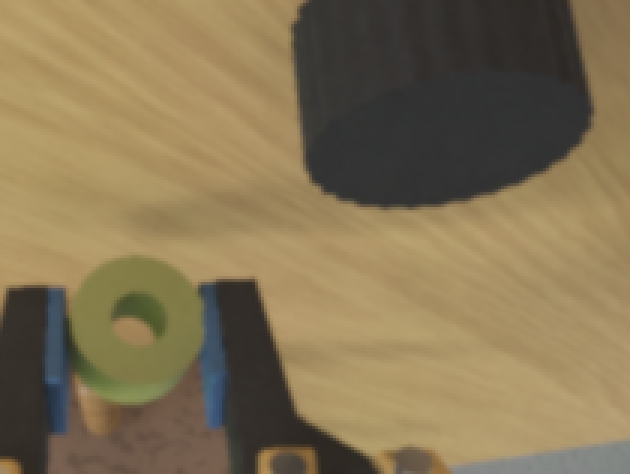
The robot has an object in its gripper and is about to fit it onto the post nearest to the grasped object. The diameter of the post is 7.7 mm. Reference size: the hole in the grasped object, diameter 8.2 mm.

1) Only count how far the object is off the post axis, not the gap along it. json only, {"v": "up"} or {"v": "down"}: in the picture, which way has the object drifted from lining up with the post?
{"v": "down"}
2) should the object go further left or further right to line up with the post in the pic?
further left
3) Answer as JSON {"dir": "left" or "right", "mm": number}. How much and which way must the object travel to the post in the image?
{"dir": "left", "mm": 6.4}
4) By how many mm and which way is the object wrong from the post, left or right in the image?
6.4 mm right
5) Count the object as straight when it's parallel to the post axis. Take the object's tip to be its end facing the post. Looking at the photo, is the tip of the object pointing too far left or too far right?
It's pointing too far left.
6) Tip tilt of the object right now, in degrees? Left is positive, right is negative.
+7.8°
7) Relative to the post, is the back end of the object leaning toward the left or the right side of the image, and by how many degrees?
Toward the right side, 7.8 degrees
